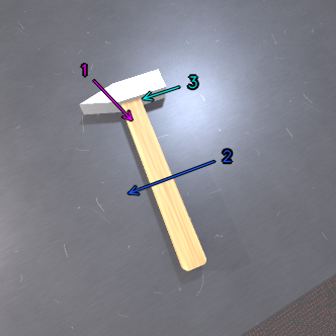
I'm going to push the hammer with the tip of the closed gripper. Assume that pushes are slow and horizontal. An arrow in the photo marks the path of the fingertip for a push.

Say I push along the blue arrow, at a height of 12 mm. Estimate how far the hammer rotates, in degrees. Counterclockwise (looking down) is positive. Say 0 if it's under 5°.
-25
